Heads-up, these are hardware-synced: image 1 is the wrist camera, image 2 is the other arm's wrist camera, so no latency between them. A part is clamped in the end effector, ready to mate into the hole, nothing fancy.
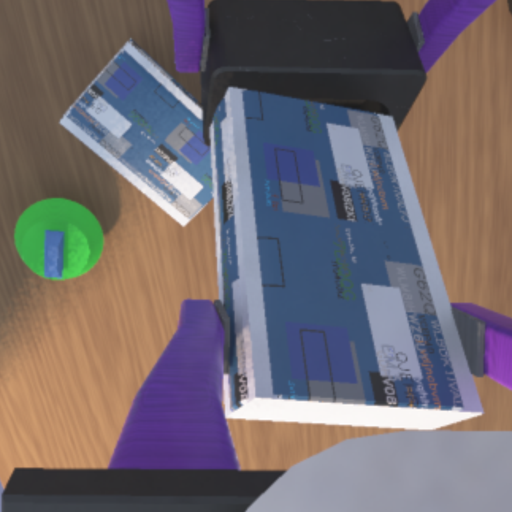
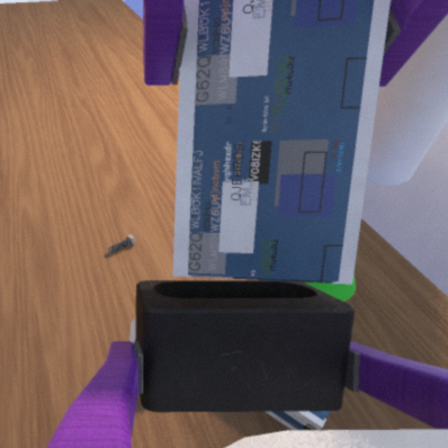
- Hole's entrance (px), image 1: [301, 123]
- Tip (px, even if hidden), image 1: [298, 122]
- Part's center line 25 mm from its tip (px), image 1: [308, 178]
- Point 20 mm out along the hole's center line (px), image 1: [308, 164]
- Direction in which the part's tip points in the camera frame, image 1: [0.00, -0.82, 0.57]
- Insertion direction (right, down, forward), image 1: [0.00, -0.82, 0.57]
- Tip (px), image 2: [255, 273]
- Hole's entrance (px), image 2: [232, 289]
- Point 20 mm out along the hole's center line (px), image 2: [236, 242]
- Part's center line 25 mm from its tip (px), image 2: [260, 208]
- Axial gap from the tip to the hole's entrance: 9 mm
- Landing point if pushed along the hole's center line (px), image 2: [253, 296]
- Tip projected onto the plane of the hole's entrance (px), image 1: [295, 103]
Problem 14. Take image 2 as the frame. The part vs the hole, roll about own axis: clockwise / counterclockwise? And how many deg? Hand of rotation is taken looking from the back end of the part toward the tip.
13° clockwise
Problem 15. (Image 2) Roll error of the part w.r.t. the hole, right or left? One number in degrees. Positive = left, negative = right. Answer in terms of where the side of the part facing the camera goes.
13
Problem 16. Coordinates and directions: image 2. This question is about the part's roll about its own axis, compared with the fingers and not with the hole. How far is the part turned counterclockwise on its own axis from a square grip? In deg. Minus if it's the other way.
-13
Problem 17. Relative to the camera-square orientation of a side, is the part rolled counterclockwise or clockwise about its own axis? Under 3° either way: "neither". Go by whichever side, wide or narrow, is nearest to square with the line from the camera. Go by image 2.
Counterclockwise
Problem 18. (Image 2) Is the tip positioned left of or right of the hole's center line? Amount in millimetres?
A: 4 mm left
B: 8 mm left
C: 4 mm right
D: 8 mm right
D
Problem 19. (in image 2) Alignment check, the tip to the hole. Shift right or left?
Left
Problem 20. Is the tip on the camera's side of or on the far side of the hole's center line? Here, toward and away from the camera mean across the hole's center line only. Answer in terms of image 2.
Camera's side
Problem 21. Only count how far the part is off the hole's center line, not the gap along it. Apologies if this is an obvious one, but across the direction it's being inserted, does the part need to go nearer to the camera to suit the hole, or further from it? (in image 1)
further
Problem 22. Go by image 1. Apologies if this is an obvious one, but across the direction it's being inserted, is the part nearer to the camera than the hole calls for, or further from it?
nearer
